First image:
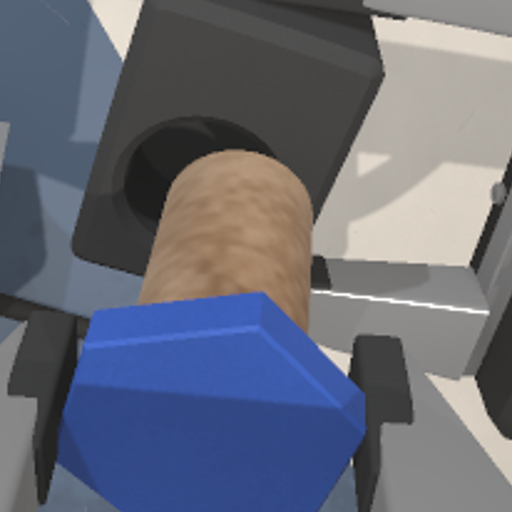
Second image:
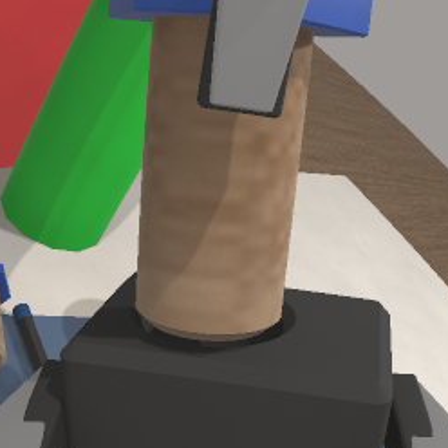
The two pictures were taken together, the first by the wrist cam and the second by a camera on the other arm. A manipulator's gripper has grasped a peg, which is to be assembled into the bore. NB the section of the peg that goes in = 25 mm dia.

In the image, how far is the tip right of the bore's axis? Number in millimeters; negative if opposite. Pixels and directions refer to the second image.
-1.0

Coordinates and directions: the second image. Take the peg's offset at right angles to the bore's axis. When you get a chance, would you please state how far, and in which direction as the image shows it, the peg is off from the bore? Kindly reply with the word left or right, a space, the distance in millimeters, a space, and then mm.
left 1.0 mm

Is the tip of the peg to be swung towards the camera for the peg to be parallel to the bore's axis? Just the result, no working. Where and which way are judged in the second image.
No

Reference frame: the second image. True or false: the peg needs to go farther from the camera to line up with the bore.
True

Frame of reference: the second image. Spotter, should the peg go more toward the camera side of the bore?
No

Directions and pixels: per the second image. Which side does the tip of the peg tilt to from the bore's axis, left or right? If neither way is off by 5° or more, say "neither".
neither

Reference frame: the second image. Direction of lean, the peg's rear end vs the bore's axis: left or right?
Right
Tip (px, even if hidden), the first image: (239,209)
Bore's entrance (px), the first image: (198,194)
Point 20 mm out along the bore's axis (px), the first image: (190,263)
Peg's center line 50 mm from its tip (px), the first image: (208,410)
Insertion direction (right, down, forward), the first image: [0.02, -0.70, 0.72]
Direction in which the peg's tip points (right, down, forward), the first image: [0.07, -0.67, 0.74]
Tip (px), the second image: (207,317)
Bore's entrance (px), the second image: (213,310)
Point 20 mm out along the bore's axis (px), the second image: (219,205)
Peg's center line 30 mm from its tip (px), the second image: (222,144)
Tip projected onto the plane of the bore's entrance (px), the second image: (207,326)
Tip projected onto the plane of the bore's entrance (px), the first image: (240,203)

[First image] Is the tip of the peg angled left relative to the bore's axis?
No

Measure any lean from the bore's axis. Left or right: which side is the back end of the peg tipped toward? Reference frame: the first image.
Left
